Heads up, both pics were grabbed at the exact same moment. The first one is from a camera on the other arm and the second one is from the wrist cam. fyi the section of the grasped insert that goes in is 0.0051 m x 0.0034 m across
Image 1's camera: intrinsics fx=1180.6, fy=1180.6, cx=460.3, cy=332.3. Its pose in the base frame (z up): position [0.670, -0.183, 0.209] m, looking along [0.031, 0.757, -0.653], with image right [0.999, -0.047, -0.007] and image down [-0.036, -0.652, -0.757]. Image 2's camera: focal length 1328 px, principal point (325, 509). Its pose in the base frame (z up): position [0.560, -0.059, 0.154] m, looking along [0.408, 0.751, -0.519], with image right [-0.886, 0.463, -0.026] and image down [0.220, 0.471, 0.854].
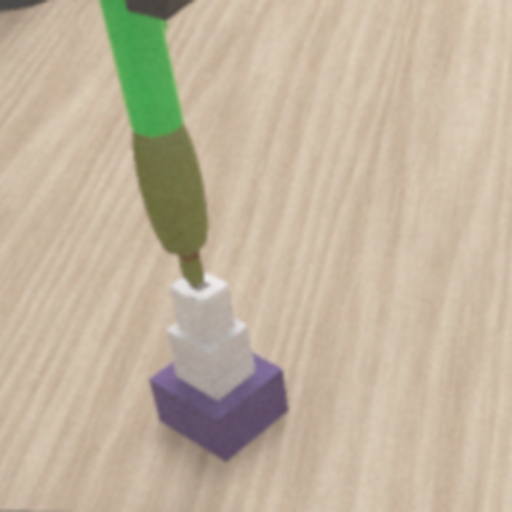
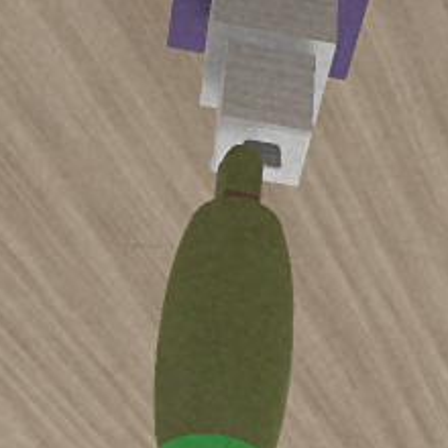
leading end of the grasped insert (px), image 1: (194, 282)
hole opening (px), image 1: (198, 284)
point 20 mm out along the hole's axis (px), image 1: (184, 212)
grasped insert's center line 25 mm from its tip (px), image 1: (173, 192)
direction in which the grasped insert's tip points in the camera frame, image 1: [0.02, 0.73, 0.68]
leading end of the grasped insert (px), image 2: (244, 153)
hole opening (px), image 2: (260, 154)
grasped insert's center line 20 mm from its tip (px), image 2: (231, 287)
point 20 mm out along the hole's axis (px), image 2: (250, 290)
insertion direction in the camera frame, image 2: [0.03, -0.85, 0.52]
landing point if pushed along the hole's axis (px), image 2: (245, 133)
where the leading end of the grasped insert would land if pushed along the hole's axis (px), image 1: (196, 293)

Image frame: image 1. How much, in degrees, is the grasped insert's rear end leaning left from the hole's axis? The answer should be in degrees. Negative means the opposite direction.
1

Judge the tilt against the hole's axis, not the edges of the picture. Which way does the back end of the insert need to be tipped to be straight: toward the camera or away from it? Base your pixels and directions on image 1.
The back end needs to be tipped away from the camera.

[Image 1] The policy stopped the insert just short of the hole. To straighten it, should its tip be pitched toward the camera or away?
Its tip should be pitched toward the camera.

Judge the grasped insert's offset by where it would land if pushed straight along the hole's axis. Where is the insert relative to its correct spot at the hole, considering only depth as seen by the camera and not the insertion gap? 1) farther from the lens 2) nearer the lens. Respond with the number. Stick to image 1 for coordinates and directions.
2
